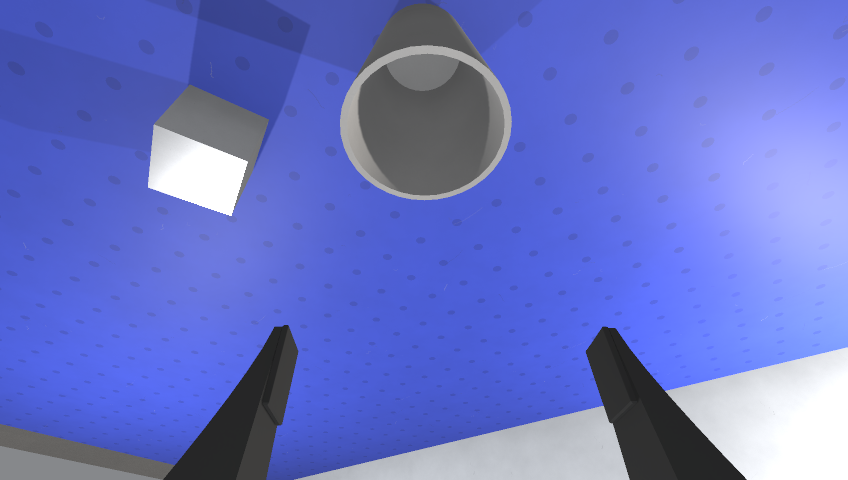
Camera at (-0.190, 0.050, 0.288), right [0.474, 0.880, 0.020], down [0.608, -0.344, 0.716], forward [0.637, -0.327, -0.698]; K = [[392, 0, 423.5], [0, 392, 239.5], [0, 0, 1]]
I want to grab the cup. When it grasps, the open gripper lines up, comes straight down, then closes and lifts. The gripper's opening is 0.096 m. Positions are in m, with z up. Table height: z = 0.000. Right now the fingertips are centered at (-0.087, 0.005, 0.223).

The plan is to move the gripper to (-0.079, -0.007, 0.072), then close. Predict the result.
It's held firmly, and lifts cleanly.

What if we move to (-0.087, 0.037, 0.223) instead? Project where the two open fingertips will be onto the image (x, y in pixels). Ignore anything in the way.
(380, 308) and (703, 310)

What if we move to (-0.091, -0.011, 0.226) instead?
(246, 354) and (545, 354)
